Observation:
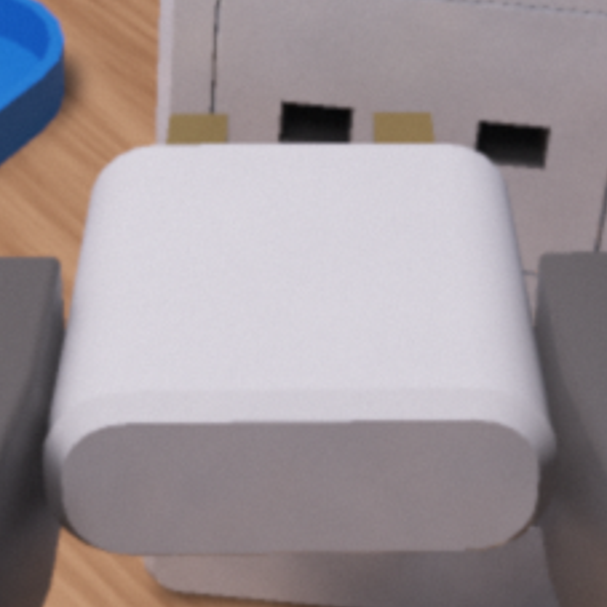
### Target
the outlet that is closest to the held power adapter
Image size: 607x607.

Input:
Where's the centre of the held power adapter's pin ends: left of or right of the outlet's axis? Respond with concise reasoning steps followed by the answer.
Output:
Tip at (300, 126), outlet at (413, 135)
Gap along the axis ≈ 4.4 mm
Pushed straight in, it lands at (303, 104)
Its miss has a component of 112.3 px left
Scale that way ≈ 8.97 px/mm
Offset = 112.3 / 8.97 = 12.5 mm
So: left

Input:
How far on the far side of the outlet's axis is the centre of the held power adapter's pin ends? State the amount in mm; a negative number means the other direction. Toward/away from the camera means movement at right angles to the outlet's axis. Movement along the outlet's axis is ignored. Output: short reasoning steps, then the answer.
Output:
Tip at (300, 126), outlet at (413, 135)
Gap along the axis ≈ 4.4 mm
Pushed straight in, it lands at (303, 104)
Its miss has a component of 20.4 px towards the camera
Scale that way ≈ 7.36 px/mm
Offset = 20.4 / 7.36 = 2.8 mm
So: -2.8

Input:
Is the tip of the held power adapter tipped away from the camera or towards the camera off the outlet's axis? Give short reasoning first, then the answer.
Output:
Tip at (300, 126)
50 mm back along its center line: (301, 422)
If it were straight, that would be at (252, 463)
The difference has a component of 41.7 px towards the camera
At about 8.55 px/mm, that's 41.7 / 8.55 = 4.9 mm
Its tail end leans asin(4.9 / 50) = 6° that way, so its tip points away from the camera
So: away

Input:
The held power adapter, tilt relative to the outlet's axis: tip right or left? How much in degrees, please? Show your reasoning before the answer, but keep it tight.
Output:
Tip at (300, 126)
50 mm back along its center line: (301, 422)
If it were straight, that would be at (252, 463)
The difference has a component of 45.1 px right
At about 11.73 px/mm, that's 45.1 / 11.73 = 3.8 mm
Its tail end leans asin(3.8 / 50) = 4° that way, so its tip points left
So: 4 degrees left

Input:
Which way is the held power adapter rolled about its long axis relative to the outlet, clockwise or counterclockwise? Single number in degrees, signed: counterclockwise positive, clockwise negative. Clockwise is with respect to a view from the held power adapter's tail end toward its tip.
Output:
4

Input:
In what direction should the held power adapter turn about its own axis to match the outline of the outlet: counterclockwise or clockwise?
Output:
clockwise

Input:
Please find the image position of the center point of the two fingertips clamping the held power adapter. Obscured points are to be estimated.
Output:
(301, 358)

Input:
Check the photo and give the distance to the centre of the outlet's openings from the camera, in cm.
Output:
20.8 cm

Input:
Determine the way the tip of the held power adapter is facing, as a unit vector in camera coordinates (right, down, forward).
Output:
[-0.04, -0.43, 0.90]

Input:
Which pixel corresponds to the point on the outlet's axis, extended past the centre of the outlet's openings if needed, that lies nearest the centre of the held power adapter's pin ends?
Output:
(412, 158)
